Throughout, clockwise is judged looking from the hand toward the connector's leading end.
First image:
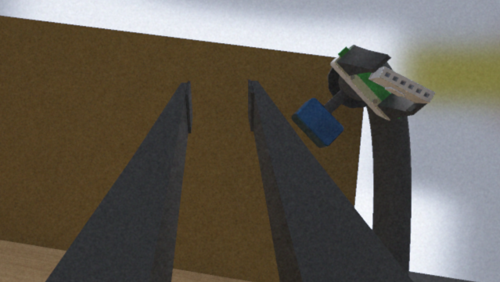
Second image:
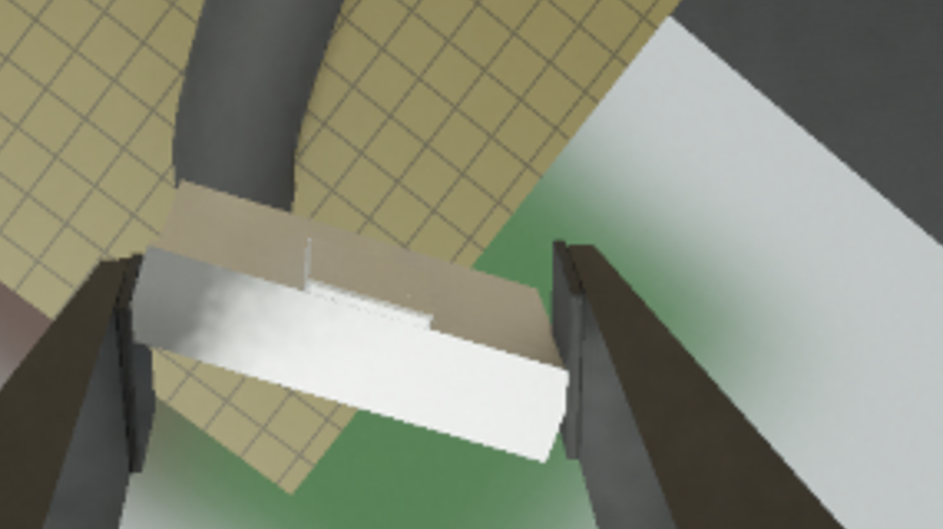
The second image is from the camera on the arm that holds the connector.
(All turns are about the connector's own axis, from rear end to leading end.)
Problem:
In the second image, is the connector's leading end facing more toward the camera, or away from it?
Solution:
Away

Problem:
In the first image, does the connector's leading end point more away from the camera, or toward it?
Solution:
Toward

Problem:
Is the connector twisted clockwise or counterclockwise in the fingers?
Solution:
Clockwise
